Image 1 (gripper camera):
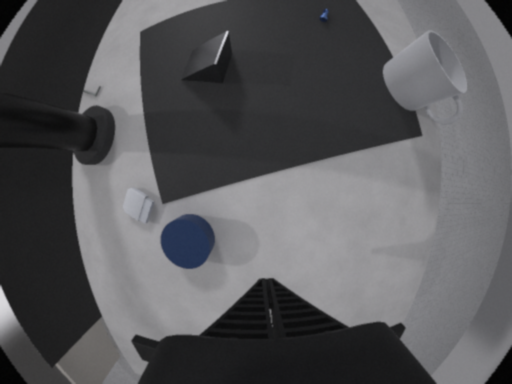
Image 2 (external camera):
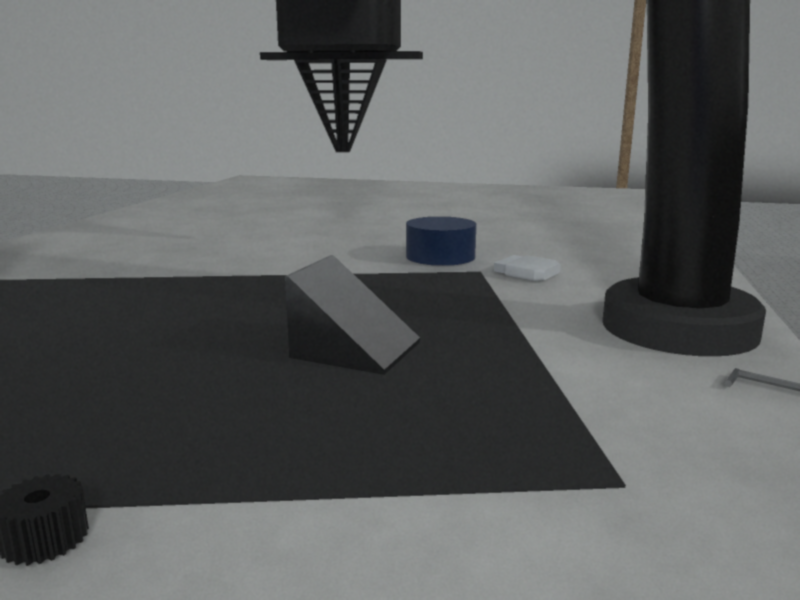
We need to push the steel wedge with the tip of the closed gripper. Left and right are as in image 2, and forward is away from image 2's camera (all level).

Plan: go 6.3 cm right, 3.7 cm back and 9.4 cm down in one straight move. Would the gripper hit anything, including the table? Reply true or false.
true
